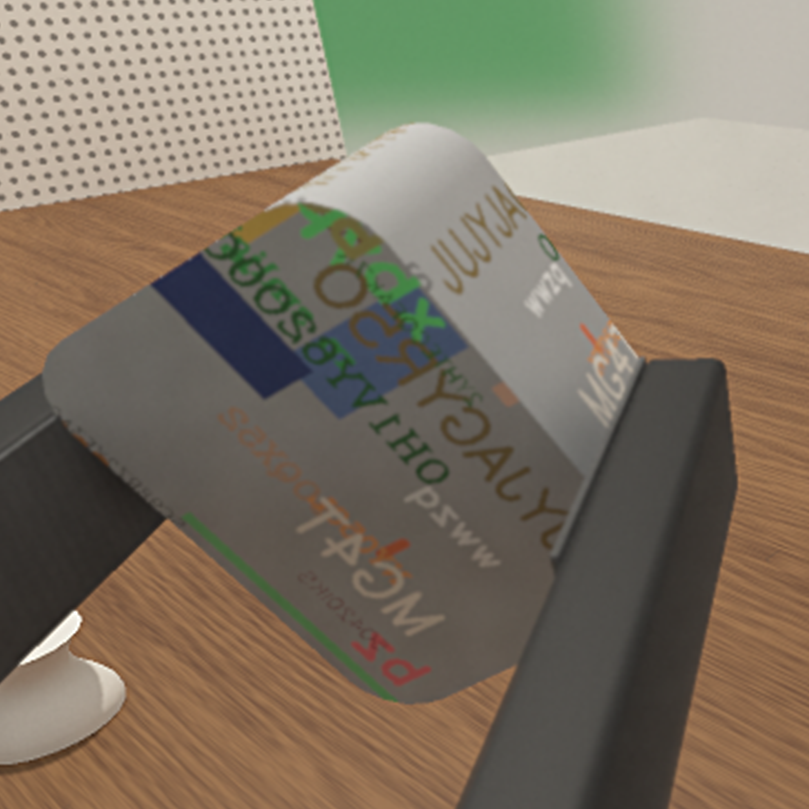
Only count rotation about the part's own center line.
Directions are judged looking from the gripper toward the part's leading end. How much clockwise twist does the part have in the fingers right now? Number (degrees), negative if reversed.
-28
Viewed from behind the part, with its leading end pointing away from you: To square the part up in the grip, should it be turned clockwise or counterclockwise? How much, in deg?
28 degrees clockwise
